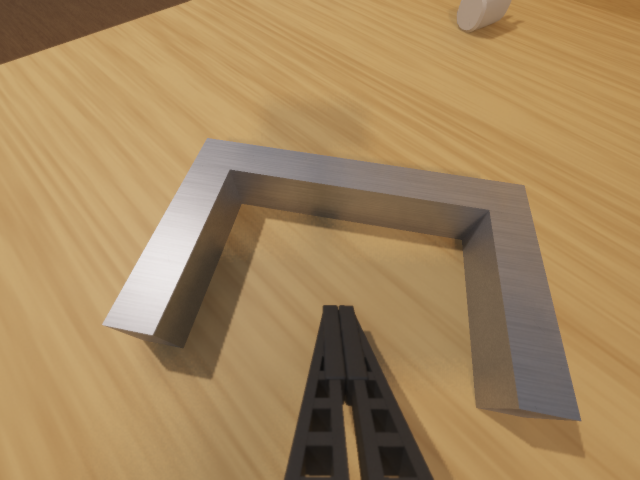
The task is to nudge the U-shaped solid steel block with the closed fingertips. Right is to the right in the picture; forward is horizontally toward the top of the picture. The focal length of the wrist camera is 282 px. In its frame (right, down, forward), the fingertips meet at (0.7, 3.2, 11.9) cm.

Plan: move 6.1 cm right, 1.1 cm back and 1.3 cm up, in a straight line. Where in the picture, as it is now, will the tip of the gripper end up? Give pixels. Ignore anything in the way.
(506, 339)

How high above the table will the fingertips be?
2.4 cm

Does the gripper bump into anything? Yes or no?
Yes

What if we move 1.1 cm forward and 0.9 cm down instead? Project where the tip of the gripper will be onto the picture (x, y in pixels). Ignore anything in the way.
(335, 298)

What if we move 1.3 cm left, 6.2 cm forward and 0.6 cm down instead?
(309, 206)
